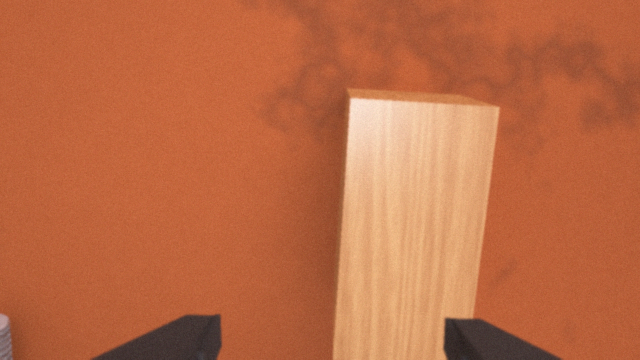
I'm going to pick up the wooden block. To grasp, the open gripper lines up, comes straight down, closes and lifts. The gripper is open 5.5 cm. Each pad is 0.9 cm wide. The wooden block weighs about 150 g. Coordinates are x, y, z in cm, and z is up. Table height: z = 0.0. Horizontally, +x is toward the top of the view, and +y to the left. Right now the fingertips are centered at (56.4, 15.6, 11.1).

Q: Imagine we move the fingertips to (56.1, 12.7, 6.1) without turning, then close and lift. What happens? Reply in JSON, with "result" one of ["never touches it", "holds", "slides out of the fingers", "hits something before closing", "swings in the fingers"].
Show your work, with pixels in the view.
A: Open fingertips: (335, 266) and (498, 268)
Their height above the table: 6.1 cm
Way in: clear.
Between the pads: nothing. They close 0.4 cm short of it.
Answer: {"result": "never touches it"}

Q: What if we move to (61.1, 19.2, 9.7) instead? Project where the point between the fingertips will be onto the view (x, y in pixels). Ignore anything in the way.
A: (191, 137)

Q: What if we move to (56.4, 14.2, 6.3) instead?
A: (372, 260)

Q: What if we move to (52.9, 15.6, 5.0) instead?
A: (332, 337)

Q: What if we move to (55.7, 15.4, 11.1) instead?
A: (336, 358)

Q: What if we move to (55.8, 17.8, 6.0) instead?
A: (267, 275)

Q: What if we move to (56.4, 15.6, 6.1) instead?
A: (332, 258)

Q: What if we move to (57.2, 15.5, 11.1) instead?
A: (336, 304)
